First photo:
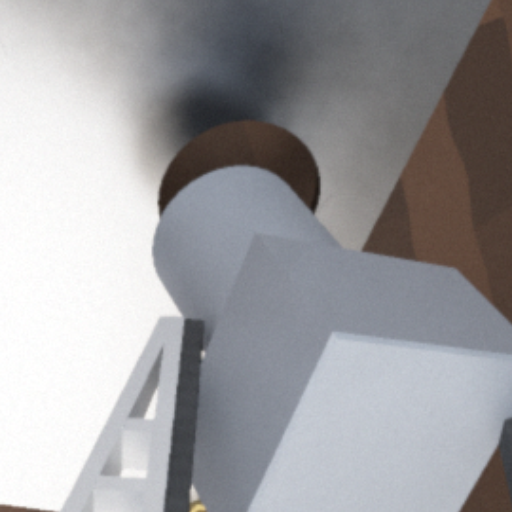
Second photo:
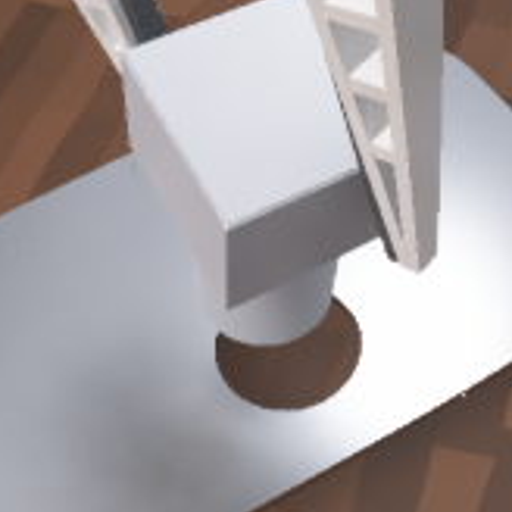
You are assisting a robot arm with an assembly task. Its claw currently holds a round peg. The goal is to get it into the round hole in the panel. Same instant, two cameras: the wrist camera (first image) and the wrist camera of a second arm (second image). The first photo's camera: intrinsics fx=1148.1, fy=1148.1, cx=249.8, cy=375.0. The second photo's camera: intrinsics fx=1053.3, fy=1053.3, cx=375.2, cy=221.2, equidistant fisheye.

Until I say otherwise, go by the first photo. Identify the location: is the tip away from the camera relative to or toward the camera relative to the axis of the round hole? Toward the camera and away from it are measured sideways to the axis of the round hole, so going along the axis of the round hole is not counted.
toward
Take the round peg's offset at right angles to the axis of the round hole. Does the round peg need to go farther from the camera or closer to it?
Farther from the camera, by 2.9 mm.
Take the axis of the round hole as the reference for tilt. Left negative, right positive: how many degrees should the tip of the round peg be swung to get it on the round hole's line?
9.2°
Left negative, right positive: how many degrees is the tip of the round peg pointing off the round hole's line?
-9.2°
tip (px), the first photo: (227, 238)
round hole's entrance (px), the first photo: (240, 197)
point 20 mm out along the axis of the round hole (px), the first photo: (269, 266)
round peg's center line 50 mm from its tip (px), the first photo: (388, 455)
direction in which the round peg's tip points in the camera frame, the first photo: [-0.38, -0.58, 0.72]
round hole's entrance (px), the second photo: (288, 344)
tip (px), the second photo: (263, 282)
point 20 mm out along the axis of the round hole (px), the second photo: (277, 280)
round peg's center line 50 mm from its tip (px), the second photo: (277, 92)
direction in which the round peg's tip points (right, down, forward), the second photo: [-0.12, 0.52, 0.84]
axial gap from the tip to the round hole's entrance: 0.0137 m
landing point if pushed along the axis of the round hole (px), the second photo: (271, 325)
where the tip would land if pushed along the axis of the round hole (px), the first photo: (209, 192)
